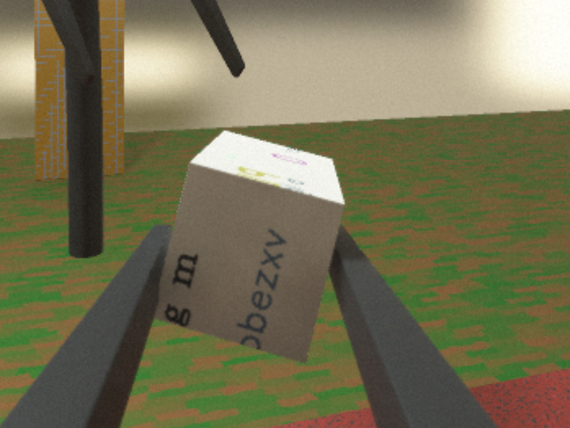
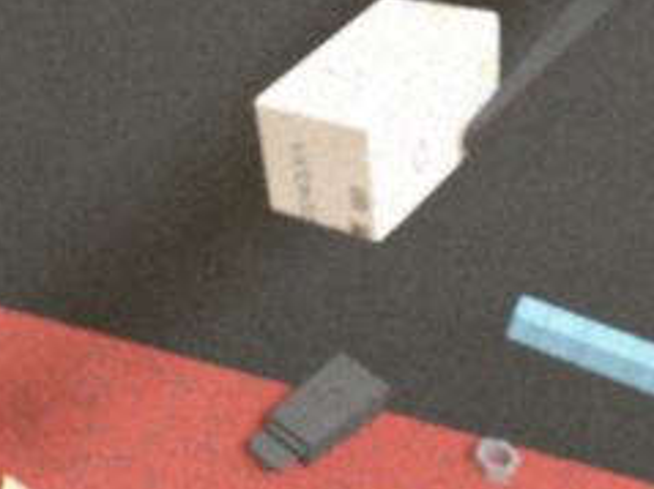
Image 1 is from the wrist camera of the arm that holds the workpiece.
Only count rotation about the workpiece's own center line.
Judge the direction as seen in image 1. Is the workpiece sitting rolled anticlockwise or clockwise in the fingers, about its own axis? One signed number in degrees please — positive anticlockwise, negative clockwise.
-14
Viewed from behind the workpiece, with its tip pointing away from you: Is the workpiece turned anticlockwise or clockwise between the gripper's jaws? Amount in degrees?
14° clockwise
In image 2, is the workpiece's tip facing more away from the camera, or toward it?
Toward
